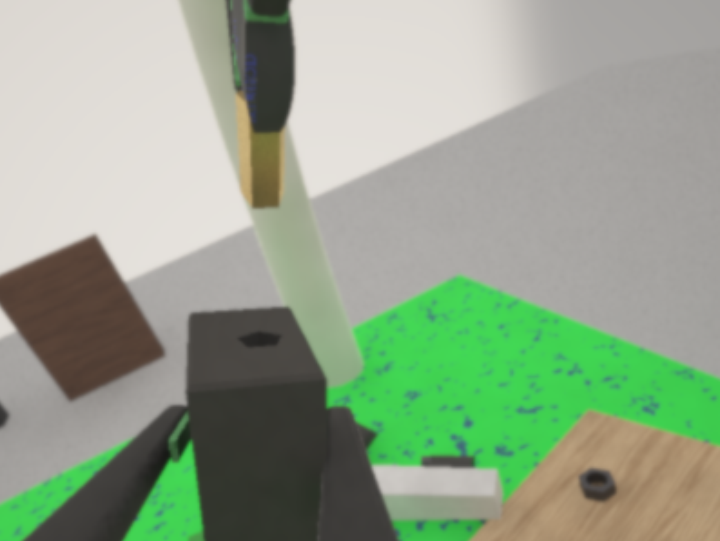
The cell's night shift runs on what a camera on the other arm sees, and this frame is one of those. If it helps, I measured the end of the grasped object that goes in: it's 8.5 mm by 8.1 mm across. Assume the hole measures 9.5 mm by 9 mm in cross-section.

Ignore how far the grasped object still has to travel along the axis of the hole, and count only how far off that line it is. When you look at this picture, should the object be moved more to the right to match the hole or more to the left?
left

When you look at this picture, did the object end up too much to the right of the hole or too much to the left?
right

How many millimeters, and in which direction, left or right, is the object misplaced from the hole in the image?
2.0 mm, right

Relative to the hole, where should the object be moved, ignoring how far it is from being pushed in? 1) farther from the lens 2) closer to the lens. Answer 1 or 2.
2

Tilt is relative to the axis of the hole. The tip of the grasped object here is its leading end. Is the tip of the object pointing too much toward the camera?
No

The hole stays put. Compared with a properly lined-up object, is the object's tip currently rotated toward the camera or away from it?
The tip is rotated 26° away from the camera.
